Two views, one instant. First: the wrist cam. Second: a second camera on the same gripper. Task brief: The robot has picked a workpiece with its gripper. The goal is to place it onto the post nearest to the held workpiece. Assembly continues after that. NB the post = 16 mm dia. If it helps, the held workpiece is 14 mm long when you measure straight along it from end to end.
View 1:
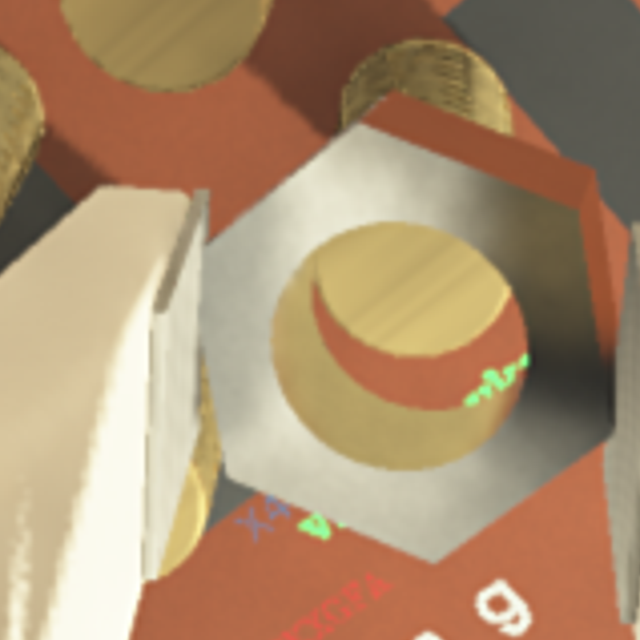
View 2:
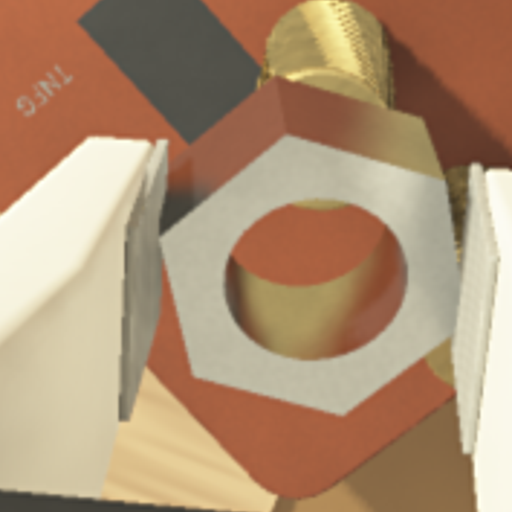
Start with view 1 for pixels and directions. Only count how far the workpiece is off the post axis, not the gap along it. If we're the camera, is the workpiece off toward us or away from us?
toward us
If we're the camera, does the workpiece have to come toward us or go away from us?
away from us
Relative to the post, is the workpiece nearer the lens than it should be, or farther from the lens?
Nearer
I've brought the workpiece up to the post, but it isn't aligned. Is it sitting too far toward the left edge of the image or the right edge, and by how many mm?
The right edge, 1.3 mm
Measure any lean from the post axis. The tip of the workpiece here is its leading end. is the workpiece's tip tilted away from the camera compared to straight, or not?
yes
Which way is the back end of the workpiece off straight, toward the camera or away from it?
Toward the camera, by 7.6°.
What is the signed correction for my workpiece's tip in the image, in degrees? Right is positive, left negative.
-7.5°
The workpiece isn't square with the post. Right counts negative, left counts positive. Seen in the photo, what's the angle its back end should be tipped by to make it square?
-7.5°
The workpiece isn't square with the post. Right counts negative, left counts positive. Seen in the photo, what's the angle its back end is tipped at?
7.5°
